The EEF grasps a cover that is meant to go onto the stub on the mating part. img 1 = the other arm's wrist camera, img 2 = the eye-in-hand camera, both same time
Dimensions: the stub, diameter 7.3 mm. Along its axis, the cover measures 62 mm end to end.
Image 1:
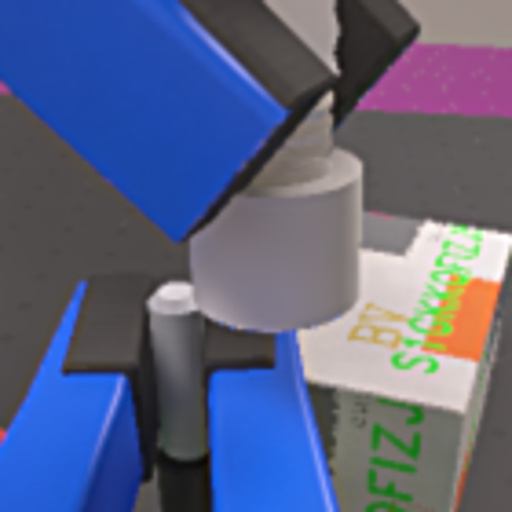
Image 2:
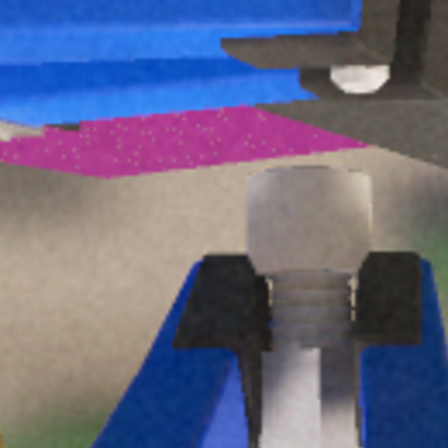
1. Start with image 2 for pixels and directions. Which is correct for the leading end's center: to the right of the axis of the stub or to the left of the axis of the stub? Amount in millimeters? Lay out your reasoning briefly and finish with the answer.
Leading end at (308, 178), stub at (359, 87)
Gap along the axis ≈ 7.9 mm
Pushed straight on, it lands at (309, 125)
Its miss has a component of 49.4 px left
Scale that way ≈ 7.34 px/mm
Offset = 49.4 / 7.34 = 6.7 mm
Answer: left, 6.7 mm

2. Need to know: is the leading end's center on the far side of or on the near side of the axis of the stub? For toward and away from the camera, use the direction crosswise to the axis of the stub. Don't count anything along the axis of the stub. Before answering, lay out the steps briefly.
Image 2: leading end at (308, 178), stub at (359, 87)
Image 1: leading end at (276, 293), stub at (176, 291)
Let g be the gap along the axis, d the offset away from image 2's camera, and s the offset to the right in image 2
s ≈ -6.7 mm
In image 2 it looks 13.3 mm out along the axis: 0.96 g + 0.3 d + 0.01 s = 13.3
In image 1 it looks 10.7 mm across the axis (right is positive): 0.76 d + 0.65 s = 10.7
Solving: g = 7.7 mm, d = 19.8 mm
Answer: far side
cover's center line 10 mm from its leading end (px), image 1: (275, 206)
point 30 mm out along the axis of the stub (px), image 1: (156, 56)
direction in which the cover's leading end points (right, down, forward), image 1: [-0.01, 0.91, 0.41]
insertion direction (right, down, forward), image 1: [0.00, 0.90, 0.43]
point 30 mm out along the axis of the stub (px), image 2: (359, 324)
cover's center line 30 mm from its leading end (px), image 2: (313, 385)
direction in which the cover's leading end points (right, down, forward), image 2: [-0.04, -0.99, 0.13]
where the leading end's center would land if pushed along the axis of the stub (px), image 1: (278, 355)

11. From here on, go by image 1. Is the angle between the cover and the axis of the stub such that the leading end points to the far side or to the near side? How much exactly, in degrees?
near side, 1 degree
